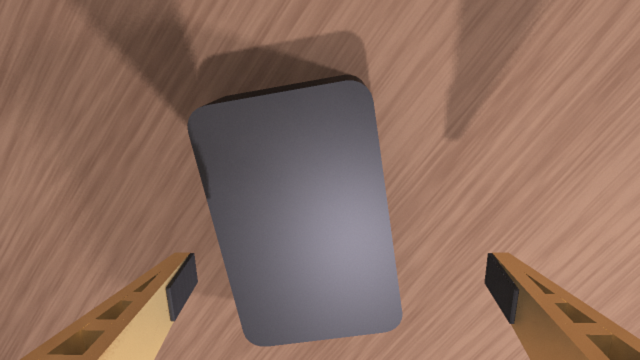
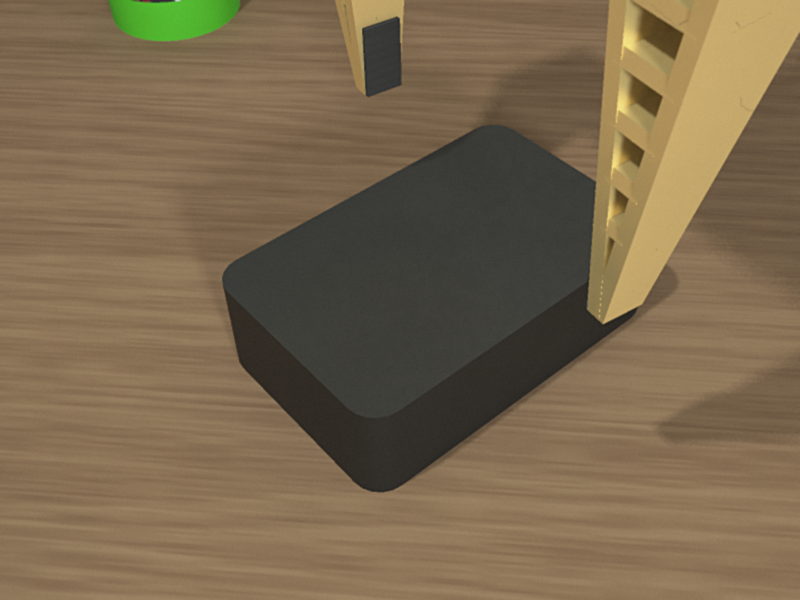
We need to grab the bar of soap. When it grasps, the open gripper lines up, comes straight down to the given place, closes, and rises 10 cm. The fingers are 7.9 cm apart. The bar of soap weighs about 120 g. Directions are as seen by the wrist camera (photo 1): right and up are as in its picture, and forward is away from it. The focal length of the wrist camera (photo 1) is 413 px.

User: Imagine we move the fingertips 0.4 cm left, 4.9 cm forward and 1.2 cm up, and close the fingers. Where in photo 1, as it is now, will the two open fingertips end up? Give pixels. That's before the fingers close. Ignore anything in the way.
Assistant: (223, 210) and (425, 209)

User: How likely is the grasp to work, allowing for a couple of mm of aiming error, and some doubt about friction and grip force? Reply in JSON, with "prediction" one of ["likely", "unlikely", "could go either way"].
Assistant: {"prediction": "likely"}
